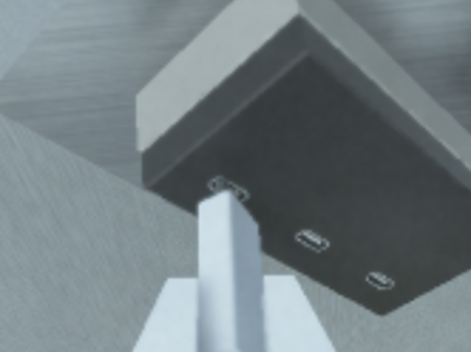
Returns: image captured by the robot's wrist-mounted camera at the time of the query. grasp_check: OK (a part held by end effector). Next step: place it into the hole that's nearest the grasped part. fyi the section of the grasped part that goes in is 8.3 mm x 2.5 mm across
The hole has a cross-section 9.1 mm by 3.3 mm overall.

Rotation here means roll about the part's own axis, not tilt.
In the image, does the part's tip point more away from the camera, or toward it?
Away
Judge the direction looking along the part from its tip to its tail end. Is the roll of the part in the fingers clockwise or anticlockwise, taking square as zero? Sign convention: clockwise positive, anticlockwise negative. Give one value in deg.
30.0
